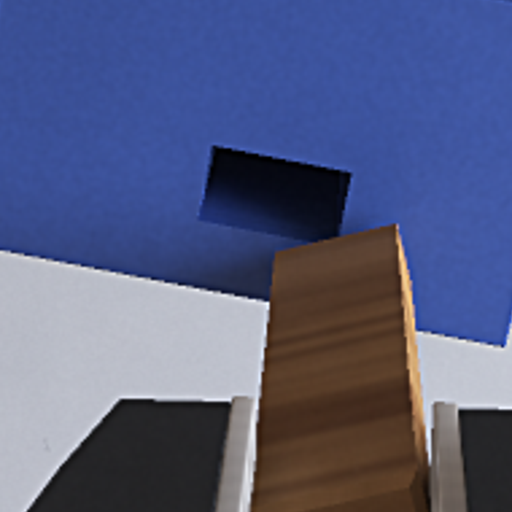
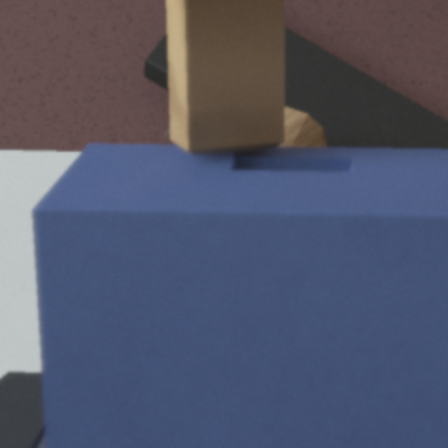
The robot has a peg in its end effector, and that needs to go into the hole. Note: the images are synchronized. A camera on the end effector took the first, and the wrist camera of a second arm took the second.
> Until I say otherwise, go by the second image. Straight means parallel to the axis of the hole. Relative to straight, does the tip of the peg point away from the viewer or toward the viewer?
away
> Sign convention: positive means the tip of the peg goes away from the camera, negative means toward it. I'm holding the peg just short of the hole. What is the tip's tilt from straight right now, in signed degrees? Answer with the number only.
2
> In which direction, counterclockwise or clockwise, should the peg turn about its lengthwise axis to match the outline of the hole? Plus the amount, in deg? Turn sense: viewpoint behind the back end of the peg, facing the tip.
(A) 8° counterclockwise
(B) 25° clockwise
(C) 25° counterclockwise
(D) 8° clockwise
B
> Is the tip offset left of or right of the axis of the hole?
left
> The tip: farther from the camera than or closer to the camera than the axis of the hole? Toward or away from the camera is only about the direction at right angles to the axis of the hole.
farther
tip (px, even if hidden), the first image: (343, 264)
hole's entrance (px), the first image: (274, 196)
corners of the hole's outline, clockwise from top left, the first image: (211, 145), (352, 172), (336, 247), (197, 220)
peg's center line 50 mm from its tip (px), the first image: (342, 473)
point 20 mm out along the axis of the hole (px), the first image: (264, 269)
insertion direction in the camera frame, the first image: [0.02, -0.35, 0.94]
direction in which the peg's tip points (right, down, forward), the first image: [0.00, -0.31, 0.95]
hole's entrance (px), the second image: (292, 164)
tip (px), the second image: (227, 147)
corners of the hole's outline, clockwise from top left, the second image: (234, 156), (351, 158), (353, 172), (230, 170)
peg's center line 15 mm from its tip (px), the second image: (225, 1)
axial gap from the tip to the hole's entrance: 0.7 mm
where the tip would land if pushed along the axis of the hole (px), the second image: (227, 154)
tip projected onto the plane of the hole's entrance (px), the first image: (343, 261)
